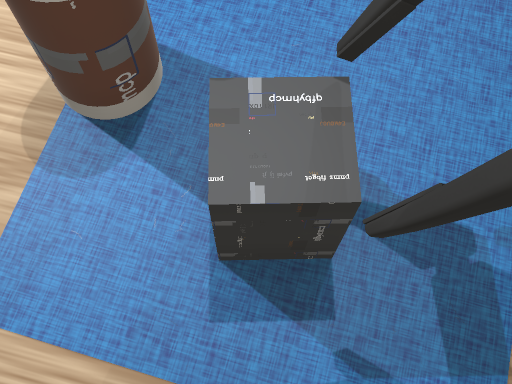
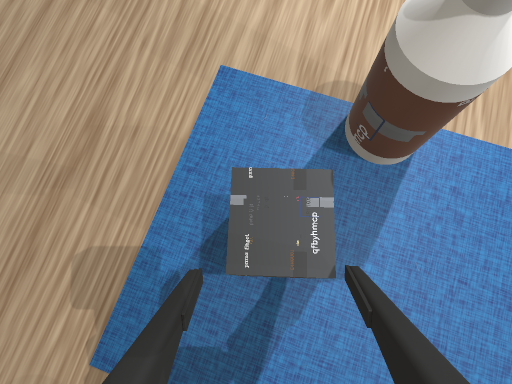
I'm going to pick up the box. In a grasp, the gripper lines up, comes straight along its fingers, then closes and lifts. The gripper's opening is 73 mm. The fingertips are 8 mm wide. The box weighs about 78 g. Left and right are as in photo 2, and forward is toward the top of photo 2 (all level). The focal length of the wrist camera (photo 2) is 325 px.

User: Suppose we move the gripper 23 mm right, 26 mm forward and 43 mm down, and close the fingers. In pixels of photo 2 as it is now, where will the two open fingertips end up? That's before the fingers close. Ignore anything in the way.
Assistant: (251, 234) and (362, 232)

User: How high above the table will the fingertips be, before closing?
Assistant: 50 mm

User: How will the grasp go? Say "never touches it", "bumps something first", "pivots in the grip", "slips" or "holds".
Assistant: bumps something first
